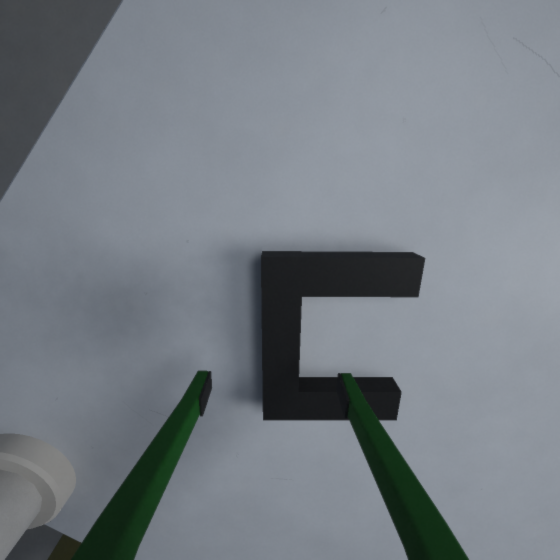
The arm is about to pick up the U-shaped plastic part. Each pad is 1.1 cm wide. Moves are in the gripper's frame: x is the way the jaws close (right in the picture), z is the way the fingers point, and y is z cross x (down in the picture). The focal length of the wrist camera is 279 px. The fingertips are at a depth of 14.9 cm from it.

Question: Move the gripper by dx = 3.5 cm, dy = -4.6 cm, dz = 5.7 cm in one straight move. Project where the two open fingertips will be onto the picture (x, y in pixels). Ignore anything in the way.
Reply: (278, 268) and (376, 270)

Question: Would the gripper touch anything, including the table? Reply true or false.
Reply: true

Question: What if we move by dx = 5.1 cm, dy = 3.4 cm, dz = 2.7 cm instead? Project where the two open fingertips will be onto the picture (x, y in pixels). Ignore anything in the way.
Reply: (300, 397) and (400, 398)

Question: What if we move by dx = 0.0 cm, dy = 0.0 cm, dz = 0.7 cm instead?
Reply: (214, 371) and (334, 373)

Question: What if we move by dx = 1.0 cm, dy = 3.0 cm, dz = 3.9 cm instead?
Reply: (239, 379) and (335, 380)
